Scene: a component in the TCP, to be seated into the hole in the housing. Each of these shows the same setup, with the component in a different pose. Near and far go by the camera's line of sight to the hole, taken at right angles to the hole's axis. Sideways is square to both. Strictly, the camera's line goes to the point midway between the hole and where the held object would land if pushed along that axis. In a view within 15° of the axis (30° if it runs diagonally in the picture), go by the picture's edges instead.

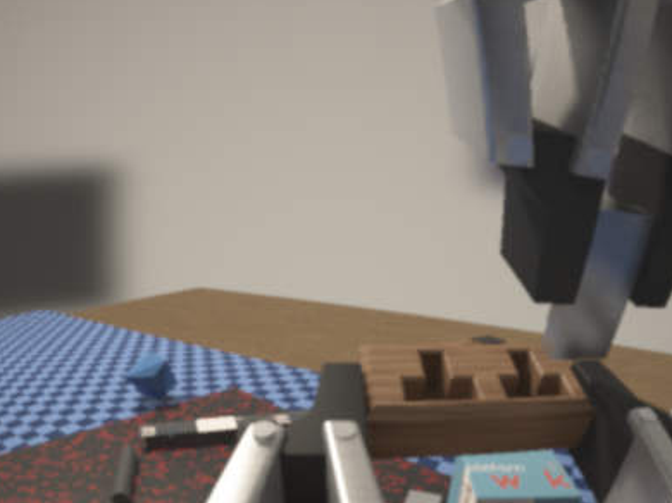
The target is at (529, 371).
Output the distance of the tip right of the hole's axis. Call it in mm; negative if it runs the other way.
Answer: +6
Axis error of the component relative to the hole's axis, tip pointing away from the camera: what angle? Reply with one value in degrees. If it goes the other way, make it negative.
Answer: 0
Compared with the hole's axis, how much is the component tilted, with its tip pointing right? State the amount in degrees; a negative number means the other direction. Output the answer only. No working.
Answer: 0
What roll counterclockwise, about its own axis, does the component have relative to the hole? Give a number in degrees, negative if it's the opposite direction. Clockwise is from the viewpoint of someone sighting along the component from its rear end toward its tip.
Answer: 0
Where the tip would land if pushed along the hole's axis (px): (552, 374)
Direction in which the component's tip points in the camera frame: [0.00, 0.81, 0.59]
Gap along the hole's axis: 11 mm

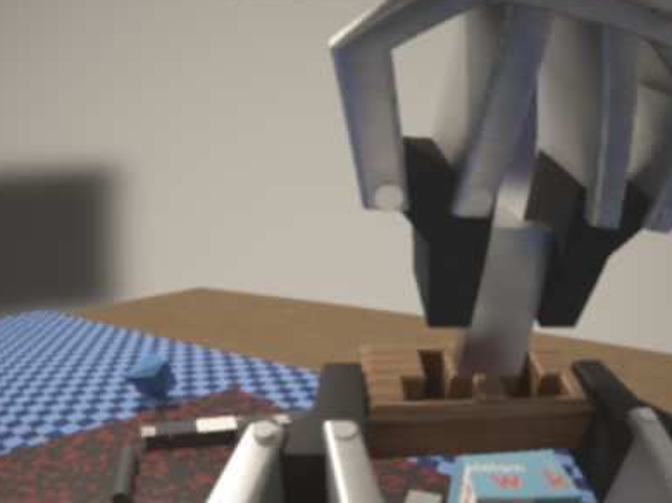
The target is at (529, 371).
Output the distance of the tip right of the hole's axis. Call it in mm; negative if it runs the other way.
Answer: -13
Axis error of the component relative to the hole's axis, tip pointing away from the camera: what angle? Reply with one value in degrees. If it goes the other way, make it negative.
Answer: -3
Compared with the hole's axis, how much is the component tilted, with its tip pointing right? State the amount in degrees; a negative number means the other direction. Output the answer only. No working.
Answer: +1
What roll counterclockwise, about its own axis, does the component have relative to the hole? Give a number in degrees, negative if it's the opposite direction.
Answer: -1
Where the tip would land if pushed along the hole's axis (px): (479, 364)
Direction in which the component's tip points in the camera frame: [0.00, 0.84, 0.54]
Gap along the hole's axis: 3 mm

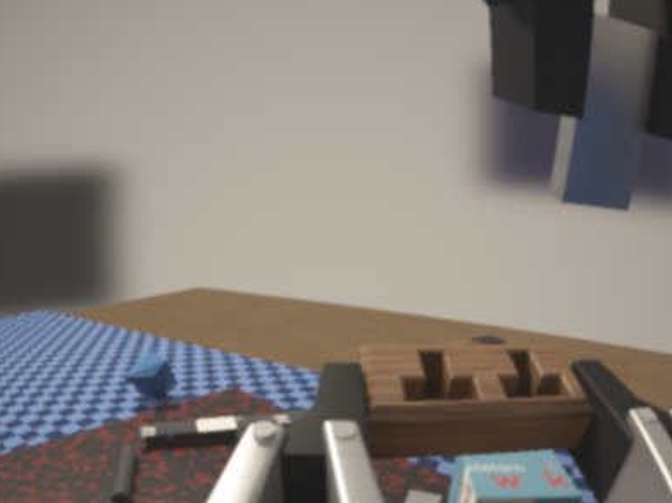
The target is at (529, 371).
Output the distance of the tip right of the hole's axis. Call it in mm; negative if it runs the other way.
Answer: 0
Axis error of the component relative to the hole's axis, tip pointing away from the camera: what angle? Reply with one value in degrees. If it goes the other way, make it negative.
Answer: 0
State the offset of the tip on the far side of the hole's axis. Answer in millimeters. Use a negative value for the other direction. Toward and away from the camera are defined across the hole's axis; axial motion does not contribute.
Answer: 0
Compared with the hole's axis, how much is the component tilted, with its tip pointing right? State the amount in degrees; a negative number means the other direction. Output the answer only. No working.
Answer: 0
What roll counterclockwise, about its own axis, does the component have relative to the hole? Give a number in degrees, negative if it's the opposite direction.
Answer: 0
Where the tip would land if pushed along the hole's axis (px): (529, 371)
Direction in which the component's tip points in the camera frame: [0.00, 0.81, 0.58]
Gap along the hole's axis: 47 mm

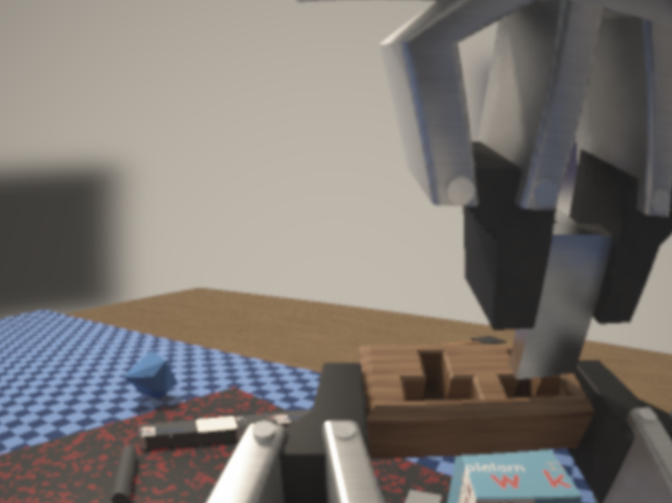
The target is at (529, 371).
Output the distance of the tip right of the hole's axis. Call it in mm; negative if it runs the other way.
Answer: 0
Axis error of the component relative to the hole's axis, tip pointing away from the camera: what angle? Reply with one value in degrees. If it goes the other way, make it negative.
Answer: +2
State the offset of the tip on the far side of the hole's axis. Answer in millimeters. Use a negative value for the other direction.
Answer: 0
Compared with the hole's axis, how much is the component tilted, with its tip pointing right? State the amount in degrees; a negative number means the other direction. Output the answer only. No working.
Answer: +2
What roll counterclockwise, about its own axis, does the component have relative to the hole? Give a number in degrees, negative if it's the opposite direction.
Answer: +2
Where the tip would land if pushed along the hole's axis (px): (529, 370)
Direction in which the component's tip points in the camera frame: [0.05, 0.81, 0.59]
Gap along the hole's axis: 5 mm

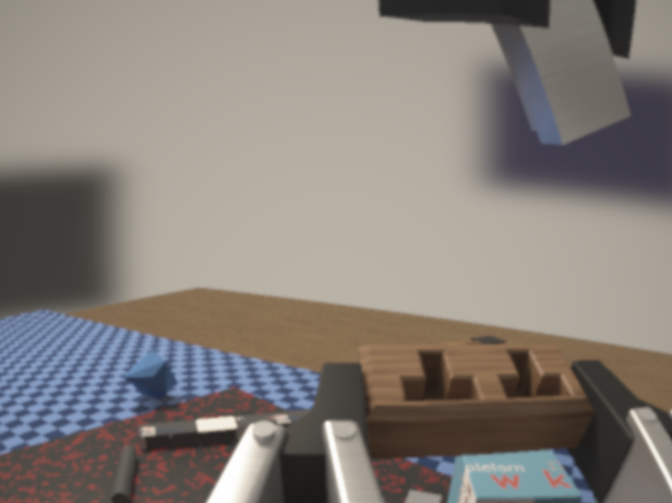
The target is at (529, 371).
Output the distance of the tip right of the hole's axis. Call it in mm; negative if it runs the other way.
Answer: -4
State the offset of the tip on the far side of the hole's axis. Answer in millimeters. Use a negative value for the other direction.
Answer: -15
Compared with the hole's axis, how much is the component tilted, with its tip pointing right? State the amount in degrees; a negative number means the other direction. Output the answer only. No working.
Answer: +25
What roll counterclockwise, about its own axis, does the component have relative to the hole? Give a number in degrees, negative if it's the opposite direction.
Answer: +13
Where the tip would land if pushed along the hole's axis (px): (502, 402)
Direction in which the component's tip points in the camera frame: [0.43, 0.79, 0.44]
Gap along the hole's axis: 61 mm

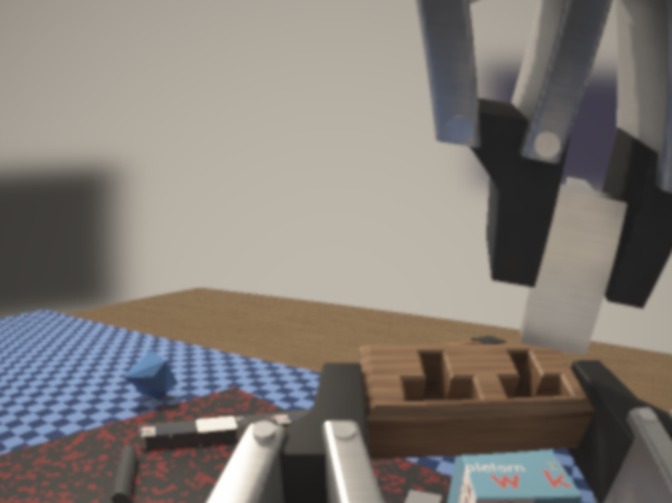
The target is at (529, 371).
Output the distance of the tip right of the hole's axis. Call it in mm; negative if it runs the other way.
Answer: +2
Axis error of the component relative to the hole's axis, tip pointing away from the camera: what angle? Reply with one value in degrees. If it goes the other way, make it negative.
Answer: -2
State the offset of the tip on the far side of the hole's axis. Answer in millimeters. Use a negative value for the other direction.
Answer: +2
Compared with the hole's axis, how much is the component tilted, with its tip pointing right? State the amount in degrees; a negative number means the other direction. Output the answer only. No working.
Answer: +2
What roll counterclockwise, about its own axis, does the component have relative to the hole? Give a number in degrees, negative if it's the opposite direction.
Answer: -19
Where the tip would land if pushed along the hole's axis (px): (537, 370)
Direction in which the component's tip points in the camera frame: [0.01, 0.84, 0.55]
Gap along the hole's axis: 12 mm

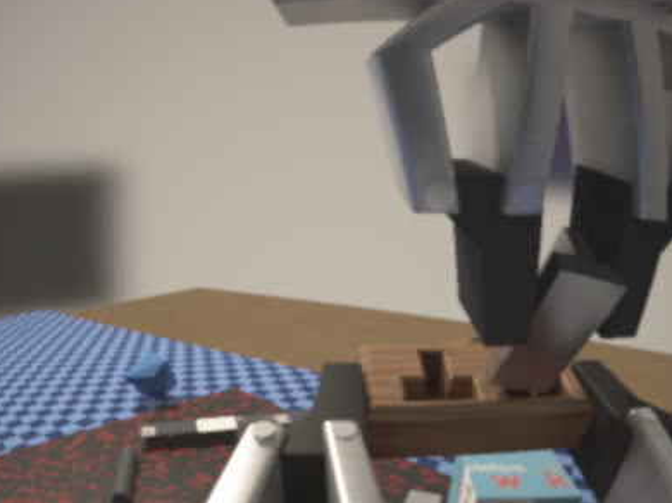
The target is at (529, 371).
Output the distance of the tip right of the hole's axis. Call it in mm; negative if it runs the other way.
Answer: -5
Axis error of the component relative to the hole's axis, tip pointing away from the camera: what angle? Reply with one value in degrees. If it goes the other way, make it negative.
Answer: +8
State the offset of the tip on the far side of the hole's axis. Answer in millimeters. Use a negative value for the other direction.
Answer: -3
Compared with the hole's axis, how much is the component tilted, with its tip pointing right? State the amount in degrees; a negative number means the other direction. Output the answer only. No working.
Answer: -14
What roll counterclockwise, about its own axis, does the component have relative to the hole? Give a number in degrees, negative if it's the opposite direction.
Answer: -4
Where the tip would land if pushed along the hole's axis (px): (508, 373)
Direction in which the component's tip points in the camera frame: [-0.14, 0.64, 0.76]
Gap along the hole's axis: 3 mm

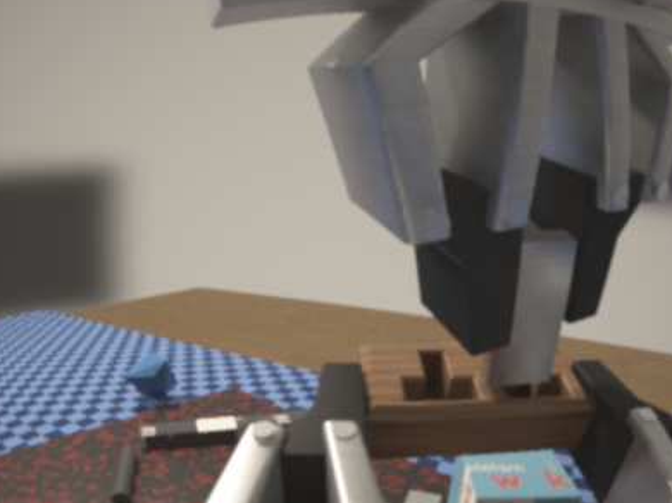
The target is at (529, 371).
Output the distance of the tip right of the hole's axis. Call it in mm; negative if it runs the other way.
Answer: -6
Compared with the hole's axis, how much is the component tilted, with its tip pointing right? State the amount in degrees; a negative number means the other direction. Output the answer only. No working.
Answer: +5
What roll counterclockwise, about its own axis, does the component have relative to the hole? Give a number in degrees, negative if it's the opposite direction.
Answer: -1
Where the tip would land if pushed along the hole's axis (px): (506, 371)
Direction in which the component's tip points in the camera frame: [0.10, 0.81, 0.58]
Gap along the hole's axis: 3 mm
